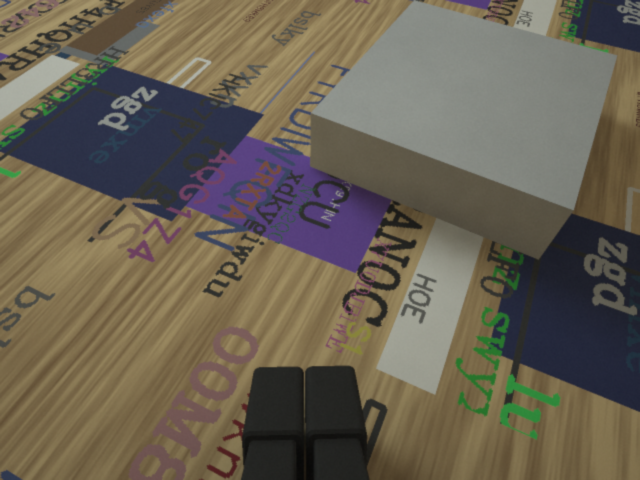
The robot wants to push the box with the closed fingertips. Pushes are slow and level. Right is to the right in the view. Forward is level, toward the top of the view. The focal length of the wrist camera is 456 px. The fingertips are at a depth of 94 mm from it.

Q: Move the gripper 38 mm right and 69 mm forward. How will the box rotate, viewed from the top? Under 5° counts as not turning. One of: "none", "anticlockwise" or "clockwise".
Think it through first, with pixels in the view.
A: The push goes from (304, 395) to (435, 166).
In the view, it goes mostly up.
The center of mass is at (466, 109). Projected to the push's height, it's at (463, 118).
The push's line passes through the center of mass.
Pushing up, through the center of mass, slides it with almost no turn.
Answer: none
